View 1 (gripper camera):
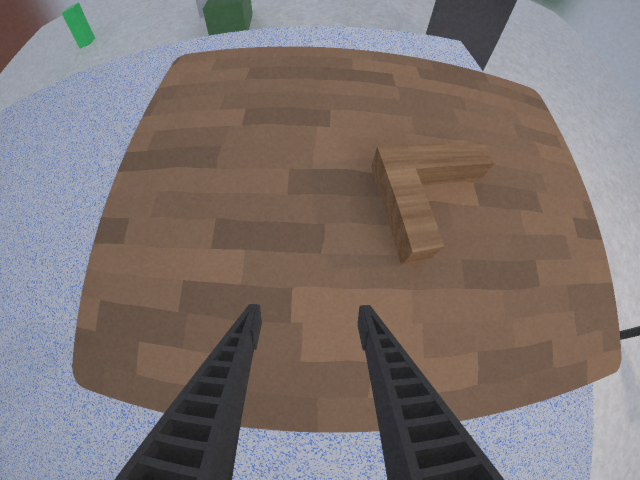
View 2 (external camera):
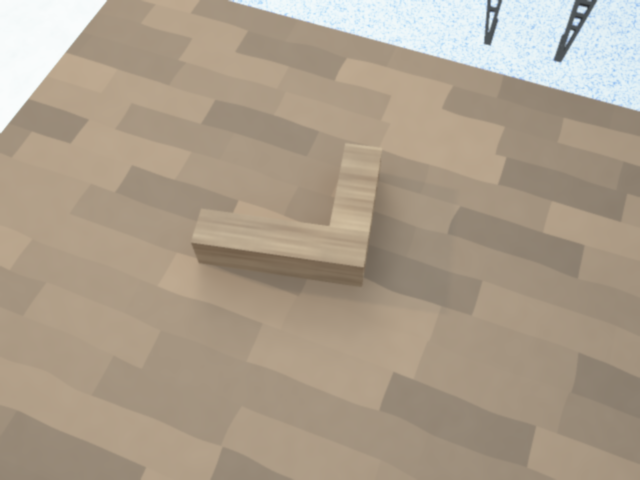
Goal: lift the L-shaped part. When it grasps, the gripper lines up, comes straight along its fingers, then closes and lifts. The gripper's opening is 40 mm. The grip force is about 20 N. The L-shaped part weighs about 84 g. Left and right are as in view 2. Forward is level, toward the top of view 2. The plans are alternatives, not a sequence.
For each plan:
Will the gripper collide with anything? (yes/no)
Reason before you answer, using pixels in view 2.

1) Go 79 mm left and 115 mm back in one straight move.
Path of the gripper's tip: [521, 53] to [409, 207]
Height above the table: 94 mm to 94 mm
Nothing is in the way.
Answer: no

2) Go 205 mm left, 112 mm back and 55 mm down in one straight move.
Path of the gripper's tip: [521, 53] to [197, 252]
Height above the table: 94 mm to 39 mm
Nothing is in the way.
Answer: no

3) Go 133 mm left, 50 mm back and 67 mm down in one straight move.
Path of the gripper's tip: [521, 53] to [313, 181]
Height above the table: 94 mm to 27 mm
After 144 mm, a finger hits the L-shaped part at [364, 179].
Answer: yes

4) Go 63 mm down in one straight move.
Path of the gripper's tip: [521, 53] to [499, 118]
Height above the table: 94 mm to 31 mm
Nothing is in the way.
Answer: no
